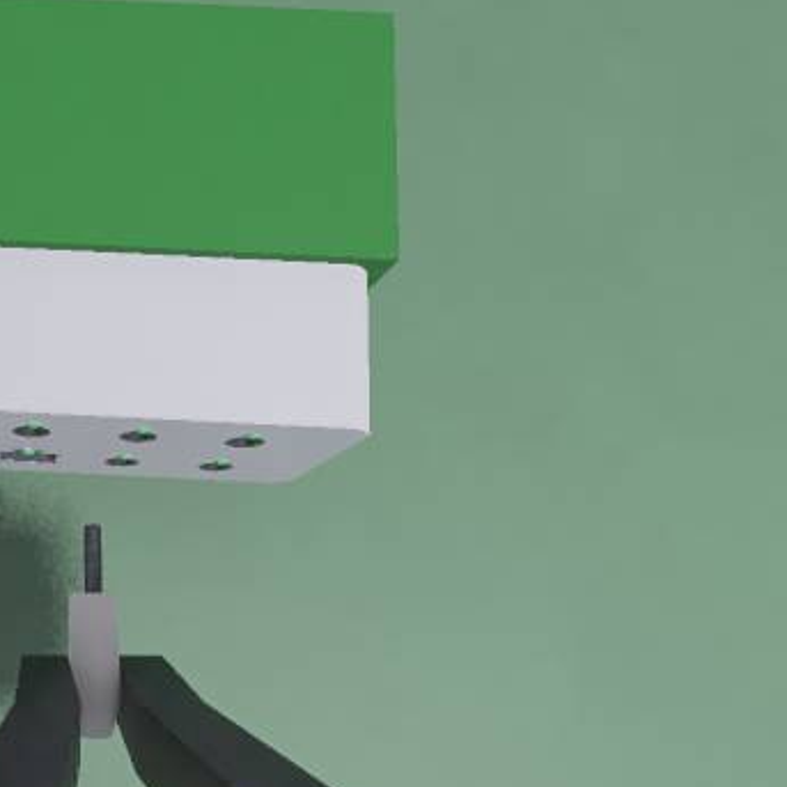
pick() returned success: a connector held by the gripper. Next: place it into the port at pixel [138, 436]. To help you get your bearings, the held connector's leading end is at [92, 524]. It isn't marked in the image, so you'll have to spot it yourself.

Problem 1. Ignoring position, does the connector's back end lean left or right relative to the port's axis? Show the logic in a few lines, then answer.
Leading end at [92, 524]
30 mm back along its center line: [94, 676]
If it were straight, that would be at [87, 675]
The difference has a component of 7.5 px right
At about 5.14 px/mm, that's 7.5 / 5.14 = 1.5 mm
Its back end leans asin(1.5 / 30) = 3° that way, so its leading end points left
Final answer: right
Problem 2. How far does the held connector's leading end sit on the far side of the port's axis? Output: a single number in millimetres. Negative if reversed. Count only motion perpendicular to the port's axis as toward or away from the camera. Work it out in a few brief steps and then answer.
Leading end at [92, 524], port at [138, 436]
Gap along the axis ≈ 15.7 mm
Pushed straight in, it lands at [95, 449]
Its miss has a component of 12.9 px to the far side
Scale that way ≈ 1.38 px/mm
Offset = 12.9 / 1.38 = 9.3 mm
Final answer: 9.3
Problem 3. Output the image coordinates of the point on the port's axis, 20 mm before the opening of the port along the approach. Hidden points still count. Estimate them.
[135, 540]
